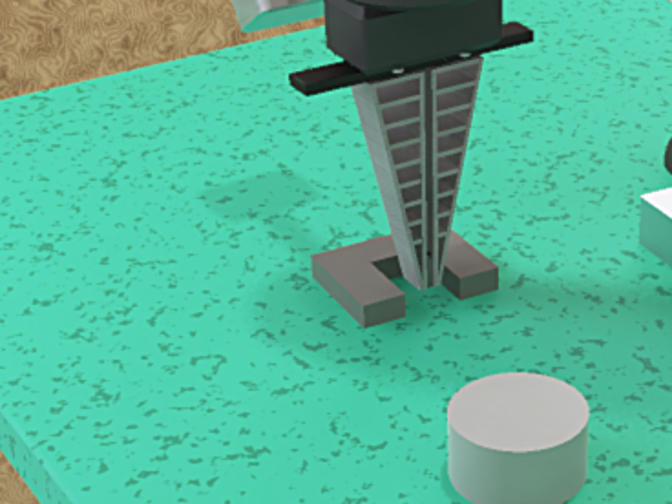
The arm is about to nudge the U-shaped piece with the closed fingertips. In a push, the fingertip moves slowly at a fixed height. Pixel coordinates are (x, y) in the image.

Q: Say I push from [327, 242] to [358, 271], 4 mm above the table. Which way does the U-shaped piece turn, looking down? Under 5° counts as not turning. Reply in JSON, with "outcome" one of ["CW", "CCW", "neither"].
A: {"outcome": "CCW"}
